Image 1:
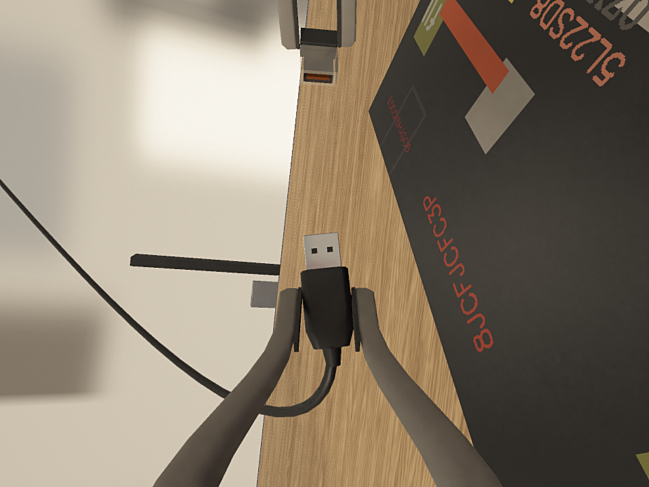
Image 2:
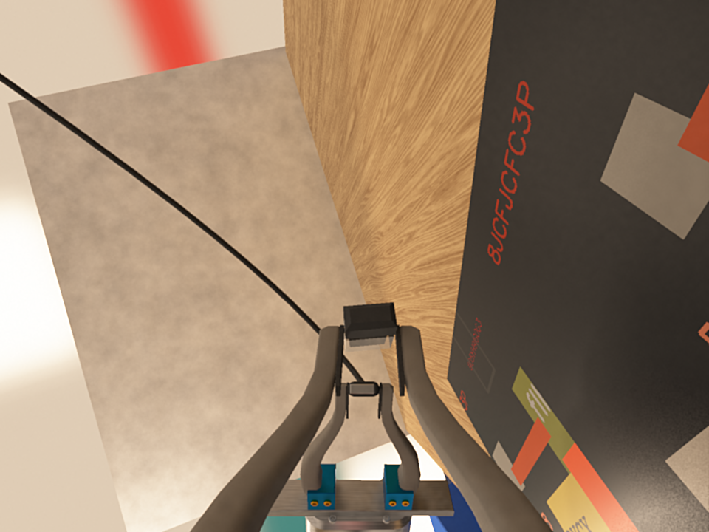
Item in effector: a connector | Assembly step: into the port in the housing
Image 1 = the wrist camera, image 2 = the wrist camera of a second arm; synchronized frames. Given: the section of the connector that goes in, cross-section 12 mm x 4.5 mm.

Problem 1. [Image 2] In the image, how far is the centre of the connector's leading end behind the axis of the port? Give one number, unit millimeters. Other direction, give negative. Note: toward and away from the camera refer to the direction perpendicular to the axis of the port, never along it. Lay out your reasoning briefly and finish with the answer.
Image 2: tip at (362, 388), port at (366, 339)
Image 1: tip at (320, 234), port at (318, 78)
Let g be the gap along the axis, d the offset away from image 2's camera, and s the offset to the right in image 2
s ≈ 1.6 mm
In image 2 it looks 24.5 mm out along the axis: 0.3 g - 0.95 d + 0.02 s = 24.5
In image 1 it looks 49.4 mm out along the axis: 0.73 g + 0.67 d - 0.13 s = 49.4
Solving: g = 71.0 mm, d = -3.3 mm
Answer: -3.3

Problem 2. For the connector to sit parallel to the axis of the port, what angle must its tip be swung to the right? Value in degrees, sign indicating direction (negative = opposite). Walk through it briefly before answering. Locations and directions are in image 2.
Tip at (362, 388)
30 mm back along its center line: (365, 389)
If it were straight, that would be at (360, 399)
The difference has a component of 3.3 px to the right
At about 1.77 px/mm, that's 3.3 / 1.77 = 1.9 mm
Its back end leans asin(1.9 / 30) = 4° that way, so its tip points to the left
Answer: 4

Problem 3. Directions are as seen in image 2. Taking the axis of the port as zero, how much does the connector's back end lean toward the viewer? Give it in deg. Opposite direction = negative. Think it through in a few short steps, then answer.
Tip at (362, 388)
30 mm back along its center line: (365, 389)
If it were straight, that would be at (360, 399)
The difference has a component of 10.7 px away from the viewer
At about 1.82 px/mm, that's 10.7 / 1.82 = 5.9 mm
Its back end leans asin(5.9 / 30) = 11° that way, so its tip points toward the viewer
Answer: -11

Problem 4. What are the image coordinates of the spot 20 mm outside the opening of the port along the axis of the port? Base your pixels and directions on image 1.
(318, 118)

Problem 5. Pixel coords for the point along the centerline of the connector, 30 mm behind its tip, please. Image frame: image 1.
(329, 322)

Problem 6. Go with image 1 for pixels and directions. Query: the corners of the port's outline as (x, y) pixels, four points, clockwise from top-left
(303, 72), (333, 75), (332, 83), (303, 81)

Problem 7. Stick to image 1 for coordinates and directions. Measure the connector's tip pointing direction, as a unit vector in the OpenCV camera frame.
[-0.10, -0.99, 0.14]

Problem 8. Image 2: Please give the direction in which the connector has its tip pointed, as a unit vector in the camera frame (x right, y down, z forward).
[-0.06, -0.29, -0.96]

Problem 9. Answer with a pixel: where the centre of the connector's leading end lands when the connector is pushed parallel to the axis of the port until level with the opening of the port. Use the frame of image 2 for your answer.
(369, 349)

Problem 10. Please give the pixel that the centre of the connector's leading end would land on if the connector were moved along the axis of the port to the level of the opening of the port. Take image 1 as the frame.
(320, 71)

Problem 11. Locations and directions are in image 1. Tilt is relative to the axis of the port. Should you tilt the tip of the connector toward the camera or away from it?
away

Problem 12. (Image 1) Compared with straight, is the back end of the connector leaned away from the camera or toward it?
Away from the camera
